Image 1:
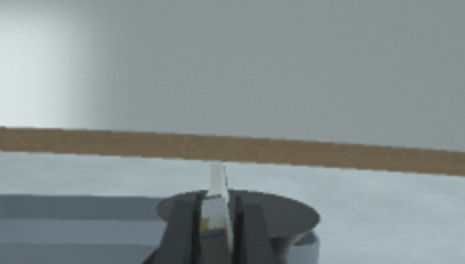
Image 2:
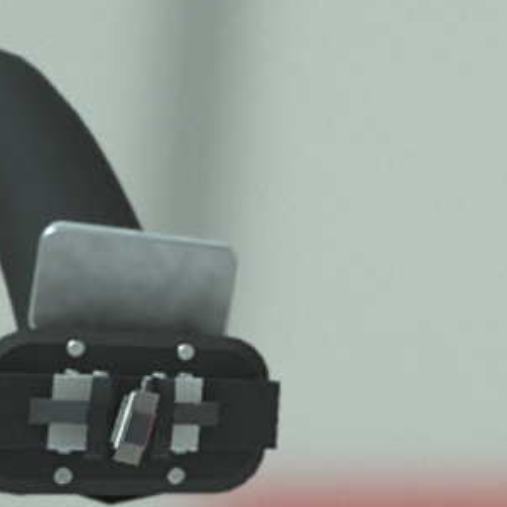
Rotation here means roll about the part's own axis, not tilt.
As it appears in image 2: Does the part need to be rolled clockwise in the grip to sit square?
No
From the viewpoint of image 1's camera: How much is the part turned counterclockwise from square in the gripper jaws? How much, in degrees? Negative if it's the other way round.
13
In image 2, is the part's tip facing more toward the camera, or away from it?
Toward
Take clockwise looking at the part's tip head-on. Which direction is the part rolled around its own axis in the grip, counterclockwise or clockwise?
Clockwise
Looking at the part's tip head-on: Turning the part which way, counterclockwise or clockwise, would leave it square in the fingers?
Counterclockwise
